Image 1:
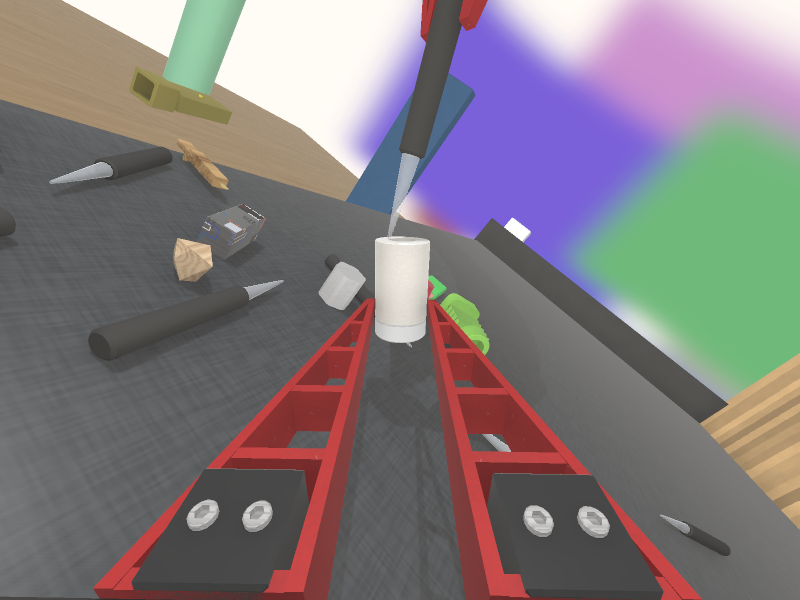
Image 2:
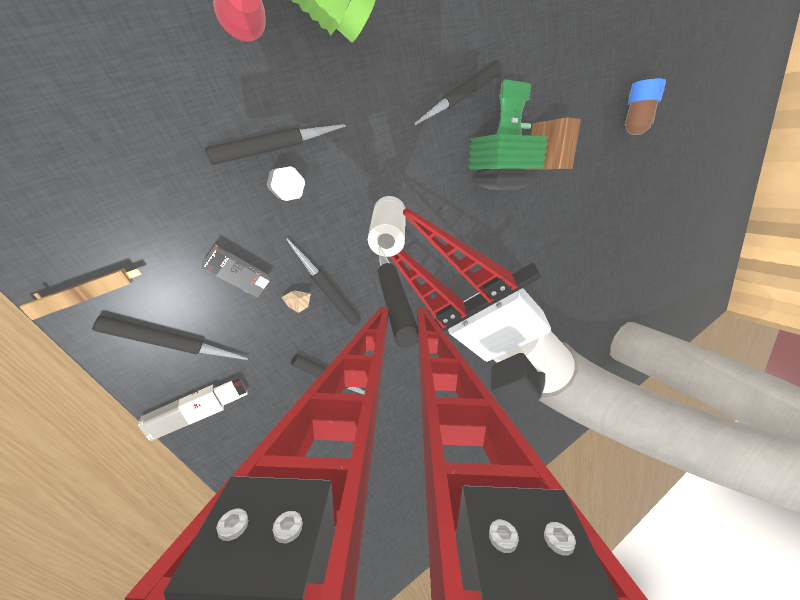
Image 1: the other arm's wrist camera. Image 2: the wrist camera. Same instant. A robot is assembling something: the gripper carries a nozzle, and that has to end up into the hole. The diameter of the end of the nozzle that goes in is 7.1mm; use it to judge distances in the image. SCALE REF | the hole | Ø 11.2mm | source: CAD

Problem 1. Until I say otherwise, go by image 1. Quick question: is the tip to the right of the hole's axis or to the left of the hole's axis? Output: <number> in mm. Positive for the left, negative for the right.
6.0
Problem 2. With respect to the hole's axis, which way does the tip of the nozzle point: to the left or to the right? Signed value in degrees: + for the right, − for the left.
-14.4
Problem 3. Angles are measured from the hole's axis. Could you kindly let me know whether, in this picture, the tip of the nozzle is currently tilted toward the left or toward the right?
The tip is tilted toward the left.
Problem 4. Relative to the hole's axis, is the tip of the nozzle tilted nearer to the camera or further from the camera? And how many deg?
2.0° further
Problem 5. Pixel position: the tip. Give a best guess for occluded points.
(388, 238)
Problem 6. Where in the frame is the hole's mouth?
(402, 239)
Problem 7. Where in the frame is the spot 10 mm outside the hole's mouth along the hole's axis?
(403, 215)
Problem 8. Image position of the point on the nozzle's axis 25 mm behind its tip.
(404, 178)
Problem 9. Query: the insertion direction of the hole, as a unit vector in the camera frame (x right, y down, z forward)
[-0.02, 0.95, 0.31]
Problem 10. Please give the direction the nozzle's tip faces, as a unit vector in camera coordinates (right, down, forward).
[-0.27, 0.90, 0.33]
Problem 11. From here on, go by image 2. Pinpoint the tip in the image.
(379, 247)
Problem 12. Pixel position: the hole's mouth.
(386, 241)
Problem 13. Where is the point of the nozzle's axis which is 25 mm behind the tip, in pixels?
(384, 264)
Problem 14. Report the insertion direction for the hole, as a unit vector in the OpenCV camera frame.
[0.03, -0.65, 0.76]
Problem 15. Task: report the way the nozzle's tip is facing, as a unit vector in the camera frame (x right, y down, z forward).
[-0.17, -0.53, 0.83]
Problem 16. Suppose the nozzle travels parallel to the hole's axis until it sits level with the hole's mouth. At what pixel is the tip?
(379, 246)
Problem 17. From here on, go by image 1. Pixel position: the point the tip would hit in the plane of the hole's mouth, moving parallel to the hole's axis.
(388, 239)
